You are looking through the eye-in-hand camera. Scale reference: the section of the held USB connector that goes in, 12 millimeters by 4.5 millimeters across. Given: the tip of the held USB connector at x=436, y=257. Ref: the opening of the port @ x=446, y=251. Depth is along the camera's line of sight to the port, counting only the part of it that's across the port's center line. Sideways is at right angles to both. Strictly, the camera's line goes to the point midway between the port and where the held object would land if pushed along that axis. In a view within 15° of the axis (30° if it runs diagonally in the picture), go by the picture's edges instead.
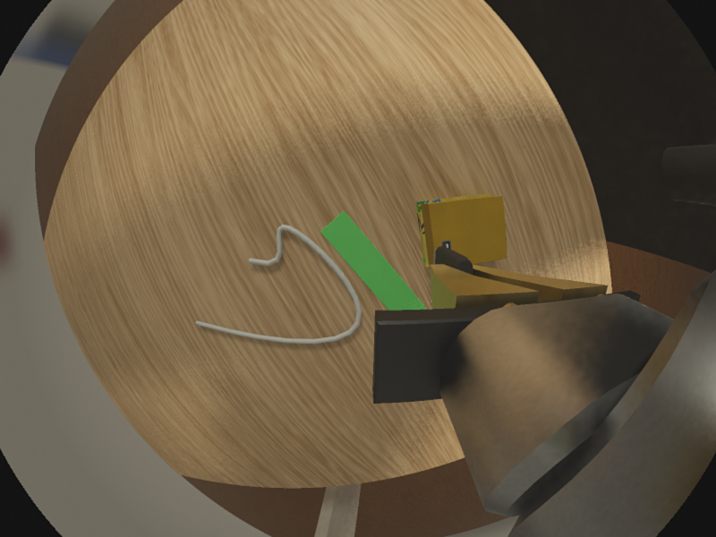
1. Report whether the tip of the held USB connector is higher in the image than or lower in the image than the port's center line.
lower
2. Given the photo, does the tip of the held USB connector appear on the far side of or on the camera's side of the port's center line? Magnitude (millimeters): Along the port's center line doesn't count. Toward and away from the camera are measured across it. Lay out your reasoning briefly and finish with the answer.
Tip at x=436, y=257, port at x=446, y=251
Gap along the axis ≈ 3.3 mm
Pushed straight in, it lands at x=435, y=256
Its miss has a component of 7.0 px towards the camera
Scale that way ≈ 1.38 px/mm
Offset = 7.0 / 1.38 = 5.1 mm
So: 5.1 mm to the camera's side
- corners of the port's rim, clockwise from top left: x=442, y=242, x=449, y=241, x=451, y=259, x=444, y=260
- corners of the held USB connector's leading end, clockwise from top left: x=434, y=248, x=440, y=248, x=439, y=266, x=433, y=266
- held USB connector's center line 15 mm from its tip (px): x=442, y=262
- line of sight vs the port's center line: 21 degrees
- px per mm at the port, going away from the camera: 1.4
